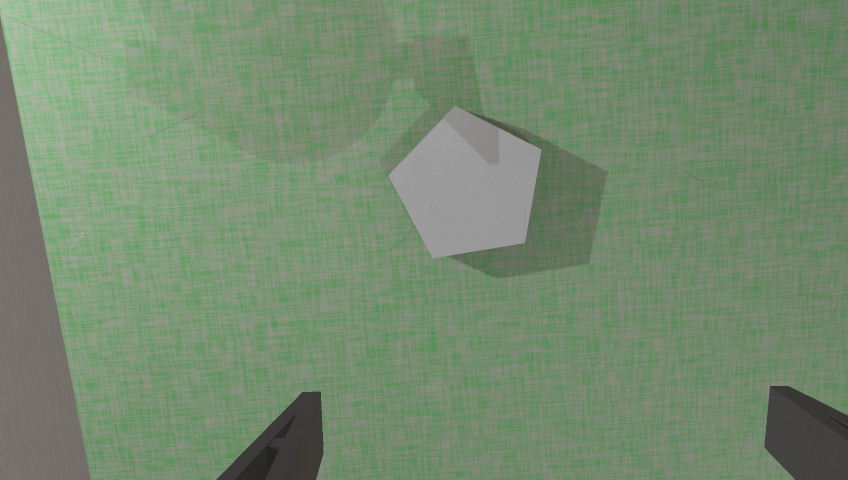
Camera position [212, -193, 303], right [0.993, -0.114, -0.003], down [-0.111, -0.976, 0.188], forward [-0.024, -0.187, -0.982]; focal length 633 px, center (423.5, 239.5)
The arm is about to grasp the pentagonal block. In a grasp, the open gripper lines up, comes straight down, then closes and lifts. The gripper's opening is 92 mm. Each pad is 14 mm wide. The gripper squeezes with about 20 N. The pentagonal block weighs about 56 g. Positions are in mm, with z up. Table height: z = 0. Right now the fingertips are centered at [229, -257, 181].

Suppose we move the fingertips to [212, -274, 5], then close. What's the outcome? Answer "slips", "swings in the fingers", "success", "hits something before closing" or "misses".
misses
